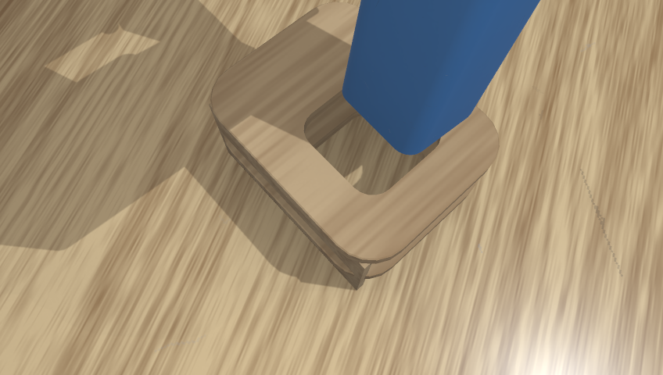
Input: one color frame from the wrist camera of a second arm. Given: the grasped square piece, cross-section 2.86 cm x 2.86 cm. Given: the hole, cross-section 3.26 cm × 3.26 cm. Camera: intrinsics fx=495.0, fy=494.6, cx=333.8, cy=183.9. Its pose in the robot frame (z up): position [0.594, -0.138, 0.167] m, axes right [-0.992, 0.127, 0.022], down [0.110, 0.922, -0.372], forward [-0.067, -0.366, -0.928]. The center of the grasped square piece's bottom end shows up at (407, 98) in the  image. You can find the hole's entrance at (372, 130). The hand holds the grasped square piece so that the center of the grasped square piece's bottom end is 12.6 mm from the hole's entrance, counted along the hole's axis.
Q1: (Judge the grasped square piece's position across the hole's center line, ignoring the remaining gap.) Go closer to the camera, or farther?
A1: Closer.
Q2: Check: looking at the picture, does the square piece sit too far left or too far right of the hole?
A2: Too far right
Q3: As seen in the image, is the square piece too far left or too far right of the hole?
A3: Too far right
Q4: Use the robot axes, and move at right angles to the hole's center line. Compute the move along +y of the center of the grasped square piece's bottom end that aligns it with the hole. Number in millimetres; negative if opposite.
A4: 2.2
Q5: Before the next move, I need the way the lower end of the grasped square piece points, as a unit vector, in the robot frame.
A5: [0.11, 0.10, -0.99]
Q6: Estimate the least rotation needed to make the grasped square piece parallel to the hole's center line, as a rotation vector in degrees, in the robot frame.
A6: [-6, 7, 0]
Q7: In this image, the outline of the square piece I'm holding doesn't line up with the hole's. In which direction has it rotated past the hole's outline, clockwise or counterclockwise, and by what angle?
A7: Clockwise, 2°.
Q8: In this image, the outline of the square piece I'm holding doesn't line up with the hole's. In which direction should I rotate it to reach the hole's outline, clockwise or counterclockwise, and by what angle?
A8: Counterclockwise, 2°.
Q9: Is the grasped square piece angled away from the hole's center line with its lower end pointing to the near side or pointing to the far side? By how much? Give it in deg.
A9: Near side, 8 degrees
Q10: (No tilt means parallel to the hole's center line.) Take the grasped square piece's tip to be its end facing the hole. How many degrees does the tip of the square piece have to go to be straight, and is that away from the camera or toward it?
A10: 8°, away from the camera
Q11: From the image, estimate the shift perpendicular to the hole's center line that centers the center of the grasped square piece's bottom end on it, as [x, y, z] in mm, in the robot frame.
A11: [8.9, 2.2, 0.0]
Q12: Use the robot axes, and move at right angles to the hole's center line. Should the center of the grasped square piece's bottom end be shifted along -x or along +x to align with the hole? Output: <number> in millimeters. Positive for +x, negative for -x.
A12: 8.9
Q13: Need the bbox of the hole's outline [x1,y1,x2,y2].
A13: [293, 65, 450, 205]
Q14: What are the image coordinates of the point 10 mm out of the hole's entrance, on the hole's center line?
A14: (375, 113)
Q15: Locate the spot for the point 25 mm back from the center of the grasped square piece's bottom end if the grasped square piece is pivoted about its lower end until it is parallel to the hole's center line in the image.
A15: (425, 39)
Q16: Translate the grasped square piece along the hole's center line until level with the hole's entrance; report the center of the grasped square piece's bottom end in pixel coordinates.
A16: (401, 121)
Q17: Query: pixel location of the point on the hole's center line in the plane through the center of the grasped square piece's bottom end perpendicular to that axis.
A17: (376, 108)
